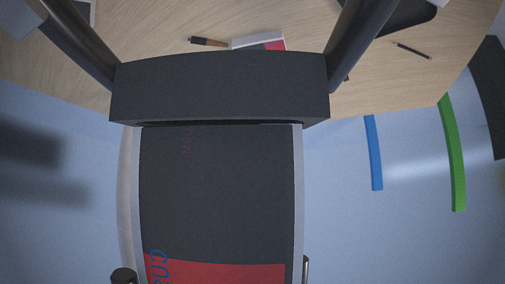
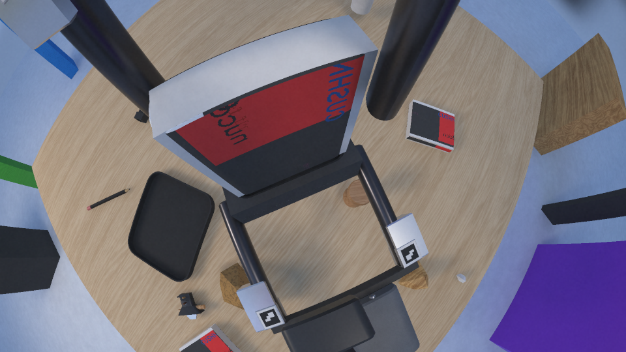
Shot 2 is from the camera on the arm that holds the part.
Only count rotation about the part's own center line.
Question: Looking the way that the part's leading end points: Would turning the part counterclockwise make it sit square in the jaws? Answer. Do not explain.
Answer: no

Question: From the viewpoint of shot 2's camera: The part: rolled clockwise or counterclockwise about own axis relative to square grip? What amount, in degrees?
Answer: counterclockwise, 23°

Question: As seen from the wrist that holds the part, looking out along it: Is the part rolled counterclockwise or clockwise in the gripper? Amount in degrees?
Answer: counterclockwise, 23°

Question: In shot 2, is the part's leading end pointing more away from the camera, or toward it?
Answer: away
